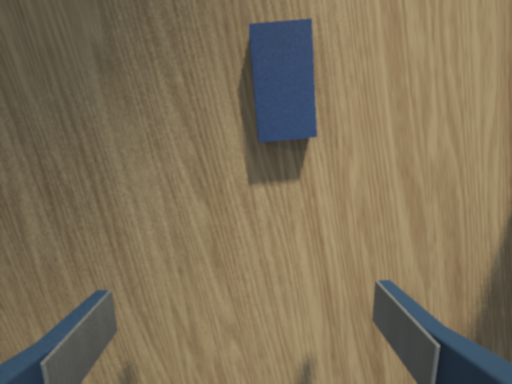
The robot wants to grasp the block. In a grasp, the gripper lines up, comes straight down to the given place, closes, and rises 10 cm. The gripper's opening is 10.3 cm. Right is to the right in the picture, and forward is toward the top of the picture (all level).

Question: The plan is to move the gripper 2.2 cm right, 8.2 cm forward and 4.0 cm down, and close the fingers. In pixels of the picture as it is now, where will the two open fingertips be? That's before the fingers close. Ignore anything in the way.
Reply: (185, 106) and (392, 103)

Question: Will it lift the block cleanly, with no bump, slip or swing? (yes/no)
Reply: yes

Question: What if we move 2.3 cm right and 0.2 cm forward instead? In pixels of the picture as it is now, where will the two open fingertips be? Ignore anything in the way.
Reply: (173, 304) and (428, 295)

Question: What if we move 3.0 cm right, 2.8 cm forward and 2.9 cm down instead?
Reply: (201, 220) and (407, 214)

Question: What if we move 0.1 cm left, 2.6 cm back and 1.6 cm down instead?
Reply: (137, 337) and (351, 328)

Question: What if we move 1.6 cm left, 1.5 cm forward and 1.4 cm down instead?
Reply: (89, 260) and (325, 252)

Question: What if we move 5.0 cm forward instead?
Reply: (100, 183) and (385, 177)

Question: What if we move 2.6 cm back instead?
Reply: (121, 366) and (367, 355)
